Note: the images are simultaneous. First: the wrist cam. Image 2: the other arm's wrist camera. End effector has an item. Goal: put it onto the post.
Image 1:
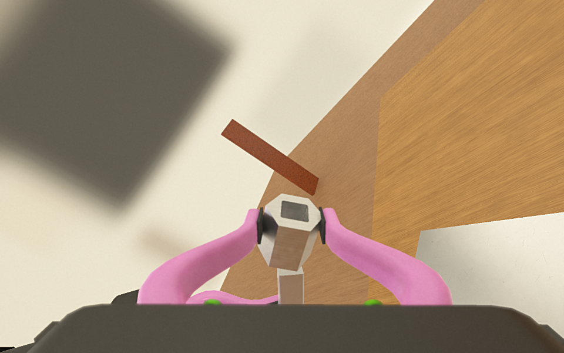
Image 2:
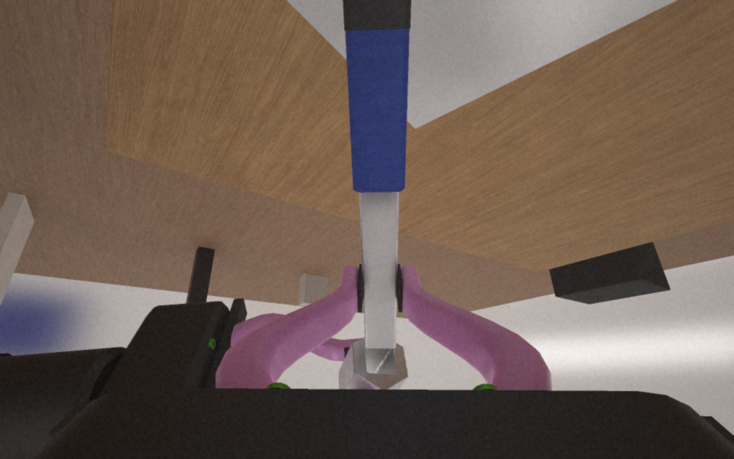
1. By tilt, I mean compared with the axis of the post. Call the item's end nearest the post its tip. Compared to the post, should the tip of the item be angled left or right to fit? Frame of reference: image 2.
Left.
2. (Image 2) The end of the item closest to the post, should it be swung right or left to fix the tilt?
It should be swung left.
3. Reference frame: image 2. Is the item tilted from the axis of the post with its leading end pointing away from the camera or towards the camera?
towards
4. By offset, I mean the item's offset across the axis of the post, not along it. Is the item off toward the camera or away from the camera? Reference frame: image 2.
toward the camera
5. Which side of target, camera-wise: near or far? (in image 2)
Near.
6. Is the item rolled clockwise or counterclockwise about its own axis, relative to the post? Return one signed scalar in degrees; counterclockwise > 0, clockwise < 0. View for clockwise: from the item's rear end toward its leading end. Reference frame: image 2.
-8
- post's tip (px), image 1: (289, 267)
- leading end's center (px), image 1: (283, 250)
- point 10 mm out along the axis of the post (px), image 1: (289, 250)
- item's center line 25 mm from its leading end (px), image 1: (294, 213)
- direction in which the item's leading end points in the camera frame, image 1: [-0.19, 0.84, 0.51]
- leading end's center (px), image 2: (380, 359)
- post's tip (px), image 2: (380, 336)
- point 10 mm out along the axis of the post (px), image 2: (380, 353)
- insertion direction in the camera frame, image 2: [-0.03, -0.87, -0.49]
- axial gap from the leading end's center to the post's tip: 1.03 cm
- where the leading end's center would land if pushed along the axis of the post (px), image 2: (380, 342)
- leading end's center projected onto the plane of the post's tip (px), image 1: (284, 268)
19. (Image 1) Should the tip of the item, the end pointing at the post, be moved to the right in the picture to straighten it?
Yes
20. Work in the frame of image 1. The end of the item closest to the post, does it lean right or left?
It leans left.
